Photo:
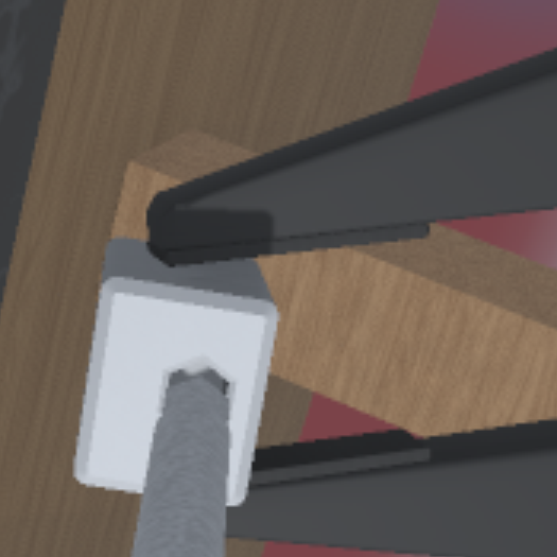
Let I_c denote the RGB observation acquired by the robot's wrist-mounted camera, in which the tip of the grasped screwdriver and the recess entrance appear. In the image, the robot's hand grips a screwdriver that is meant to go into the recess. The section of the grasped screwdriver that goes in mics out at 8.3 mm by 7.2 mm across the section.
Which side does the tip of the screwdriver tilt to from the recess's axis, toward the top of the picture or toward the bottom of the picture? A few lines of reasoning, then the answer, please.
Tip at (195, 409)
30 mm back along its center line: (184, 501)
If it were straight, that would be at (203, 476)
The difference has a component of 25.5 px toward the bottom of the picture
At about 9.96 px/mm, that's 25.5 / 9.96 = 2.6 mm
Its back end leans asin(2.6 / 30) = 5° that way, so its tip points toward the top of the picture
Final answer: Up
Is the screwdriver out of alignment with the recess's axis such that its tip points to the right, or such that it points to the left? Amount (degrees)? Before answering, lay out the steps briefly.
Tip at (195, 409)
30 mm back along its center line: (184, 501)
If it were straight, that would be at (203, 476)
The difference has a component of 19.1 px to the left
At about 10.26 px/mm, that's 19.1 / 10.26 = 1.9 mm
Its back end leans asin(1.9 / 30) = 4° that way, so its tip points to the right
Final answer: Right, 4 degrees
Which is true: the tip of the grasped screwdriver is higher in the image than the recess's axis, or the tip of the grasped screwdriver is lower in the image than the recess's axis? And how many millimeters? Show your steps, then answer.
Tip at (195, 409), recess at (197, 395)
Gap along the axis ≈ 23.3 mm
Pushed straight in, it lands at (190, 369)
Its miss has a component of 26.6 px toward the top of the picture
Scale that way ≈ 7.96 px/mm
Offset = 26.6 / 7.96 = 3.3 mm
Final answer: Higher, 3.3 mm
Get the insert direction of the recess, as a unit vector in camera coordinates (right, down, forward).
[0.00, -0.34, 0.94]
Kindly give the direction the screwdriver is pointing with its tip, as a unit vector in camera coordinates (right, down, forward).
[0.06, -0.41, 0.91]
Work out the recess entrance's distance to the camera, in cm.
23.6 cm
